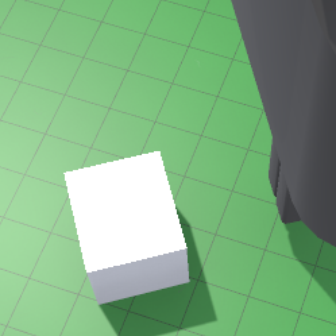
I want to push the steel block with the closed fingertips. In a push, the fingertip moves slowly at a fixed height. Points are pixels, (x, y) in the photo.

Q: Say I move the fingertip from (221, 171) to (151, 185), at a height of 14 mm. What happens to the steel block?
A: It slides, and turns counterclockwise by about 10° (seen from above).
